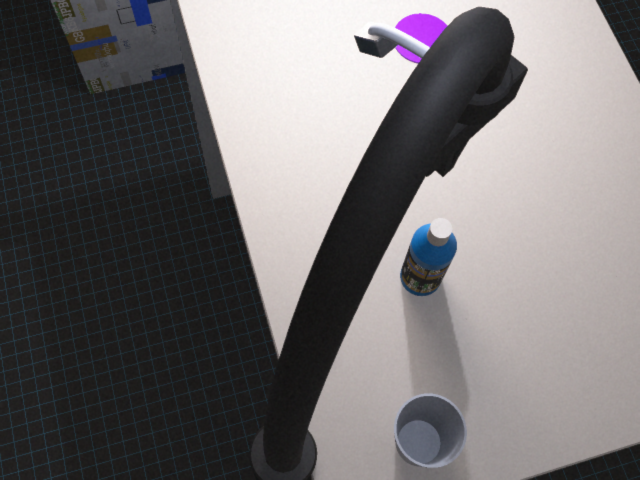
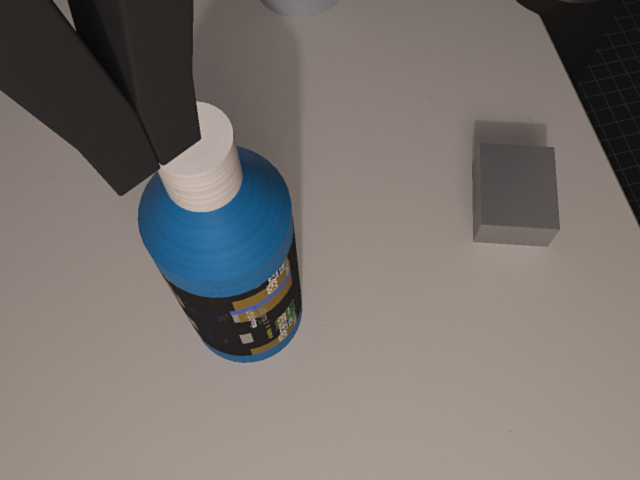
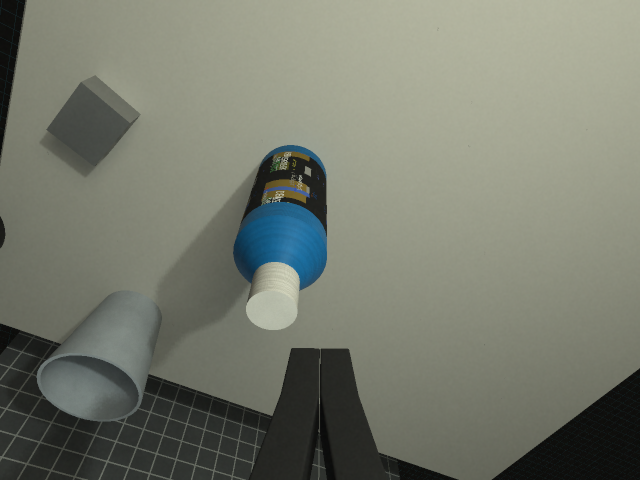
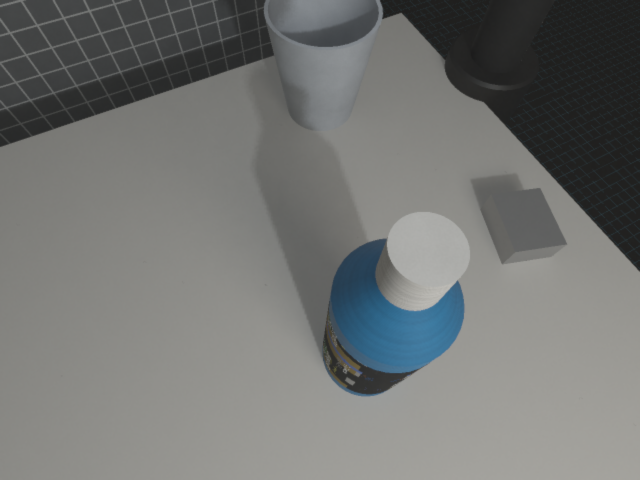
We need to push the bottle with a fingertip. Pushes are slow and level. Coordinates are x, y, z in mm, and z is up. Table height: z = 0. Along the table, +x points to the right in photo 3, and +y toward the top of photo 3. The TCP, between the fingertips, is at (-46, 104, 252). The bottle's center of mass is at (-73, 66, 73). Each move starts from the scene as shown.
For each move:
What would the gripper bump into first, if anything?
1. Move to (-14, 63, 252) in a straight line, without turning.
Nothing
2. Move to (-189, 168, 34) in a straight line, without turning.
Nothing
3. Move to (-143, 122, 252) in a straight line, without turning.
Nothing
